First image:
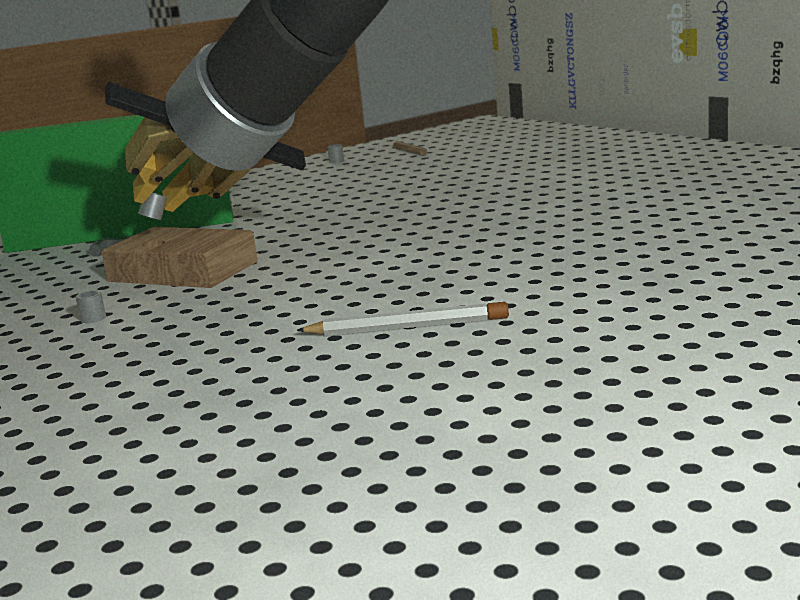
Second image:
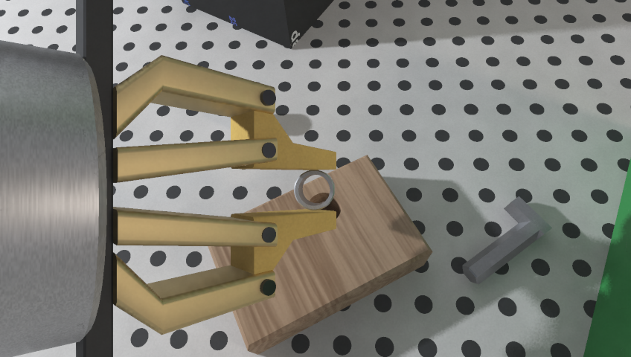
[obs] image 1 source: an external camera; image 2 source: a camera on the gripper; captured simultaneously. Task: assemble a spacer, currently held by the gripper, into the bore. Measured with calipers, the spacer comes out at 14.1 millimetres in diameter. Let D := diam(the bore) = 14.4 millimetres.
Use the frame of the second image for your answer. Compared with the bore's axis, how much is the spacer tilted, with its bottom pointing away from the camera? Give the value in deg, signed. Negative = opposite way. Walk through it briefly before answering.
Bottom at (316, 188)
10 mm back along its center line: (315, 189)
If it were straight, that would be at (315, 176)
The difference has a component of 11.5 px towards the camera
At about 2.47 px/mm, that's 11.5 / 2.47 = 4.7 mm
Its rear end leans asin(4.7 / 10) = 28° that way, so its bottom points away from the camera
So: 28
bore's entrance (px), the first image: (153, 243)
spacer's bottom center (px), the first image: (149, 216)
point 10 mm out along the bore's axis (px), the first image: (150, 228)
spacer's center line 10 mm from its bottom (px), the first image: (153, 201)
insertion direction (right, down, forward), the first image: [0.10, 0.94, 0.33]
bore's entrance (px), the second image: (324, 207)
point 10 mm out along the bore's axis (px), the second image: (323, 197)
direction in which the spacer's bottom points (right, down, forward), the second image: [0.07, 0.00, 1.00]
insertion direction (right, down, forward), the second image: [0.06, 0.47, 0.88]
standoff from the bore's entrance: 18.0 mm
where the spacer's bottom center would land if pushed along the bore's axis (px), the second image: (319, 207)
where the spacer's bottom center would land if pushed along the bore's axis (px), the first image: (154, 244)
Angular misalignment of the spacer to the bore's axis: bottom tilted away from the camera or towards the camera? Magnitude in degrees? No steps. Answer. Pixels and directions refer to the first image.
towards, 11°
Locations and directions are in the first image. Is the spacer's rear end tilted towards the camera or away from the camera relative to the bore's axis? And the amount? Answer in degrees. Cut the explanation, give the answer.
away, 11°
